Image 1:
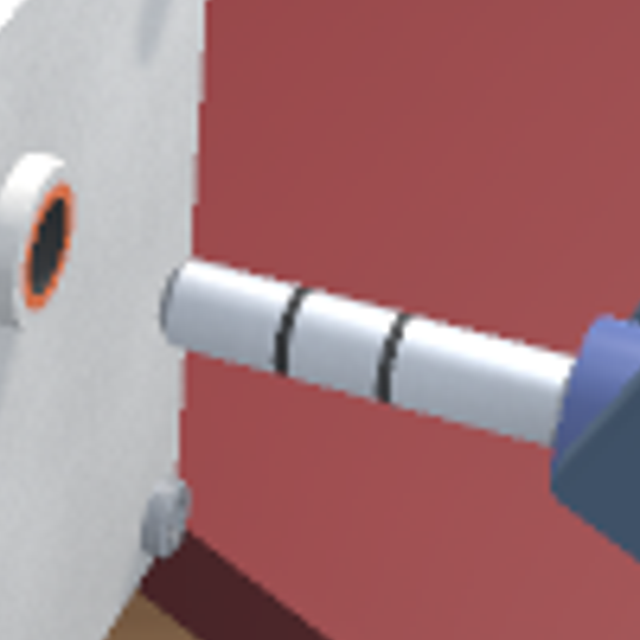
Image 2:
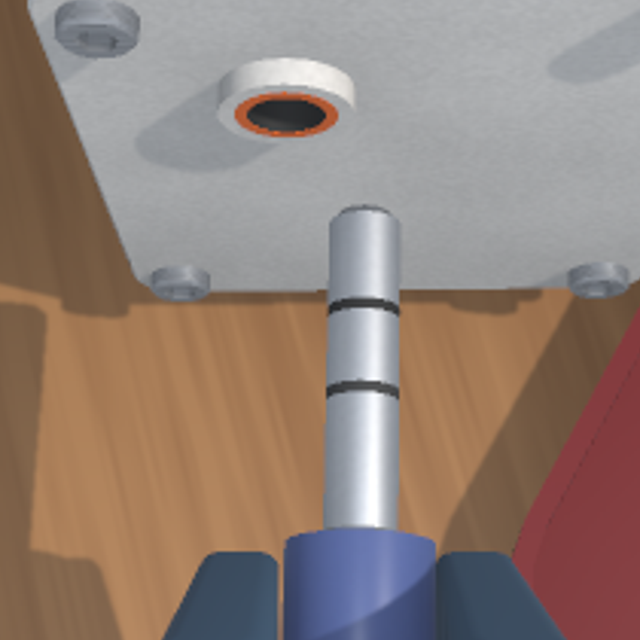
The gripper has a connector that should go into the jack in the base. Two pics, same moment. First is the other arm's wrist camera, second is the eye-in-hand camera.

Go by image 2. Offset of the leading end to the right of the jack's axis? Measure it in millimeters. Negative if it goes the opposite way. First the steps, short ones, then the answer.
Leading end at (365, 214), jack at (286, 115)
Gap along the axis ≈ 6.7 mm
Pushed straight in, it lands at (364, 146)
Its miss has a component of 78.5 px right
Scale that way ≈ 11.19 px/mm
Offset = 78.5 / 11.19 = 7.0 mm
=> 7.0
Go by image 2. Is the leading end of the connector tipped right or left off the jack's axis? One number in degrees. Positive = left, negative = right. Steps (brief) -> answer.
Leading end at (365, 214)
30 mm back along its center line: (360, 544)
If it were straight, that would be at (366, 544)
The difference has a component of 6.4 px left
At about 11.87 px/mm, that's 6.4 / 11.87 = 0.5 mm
Its back end leans asin(0.5 / 30) = 1° that way, so its leading end points right
=> -1
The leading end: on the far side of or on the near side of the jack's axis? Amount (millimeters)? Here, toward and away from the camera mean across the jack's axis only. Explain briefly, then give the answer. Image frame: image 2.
Image 2: leading end at (365, 214), jack at (286, 115)
Image 1: leading end at (170, 299), jack at (48, 246)
Let g be the gap along the axis, d the offset away from image 2's camera, and s the offset to the right in image 2
s ≈ 7.0 mm
In image 2 it looks 8.7 mm out along the axis: 0.9 g + 0.43 d - 0.01 s = 8.7
In image 1 it looks 1.5 mm across the axis (down is positive): 0.84 d - 0.55 s = 1.5
Solving: g = 6.7 mm, d = 6.4 mm
=> far side, 6.4 mm
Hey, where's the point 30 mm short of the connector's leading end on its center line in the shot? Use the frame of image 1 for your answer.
(578, 406)
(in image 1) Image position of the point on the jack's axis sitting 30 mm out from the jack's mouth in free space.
(467, 351)
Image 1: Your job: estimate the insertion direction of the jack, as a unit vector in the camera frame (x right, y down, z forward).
[-0.93, -0.24, 0.28]
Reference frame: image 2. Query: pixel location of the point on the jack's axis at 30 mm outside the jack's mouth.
(282, 448)
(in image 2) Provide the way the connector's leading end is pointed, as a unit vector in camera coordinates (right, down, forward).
[0.02, -0.95, 0.32]
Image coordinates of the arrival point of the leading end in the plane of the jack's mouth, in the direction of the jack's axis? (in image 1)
(82, 277)
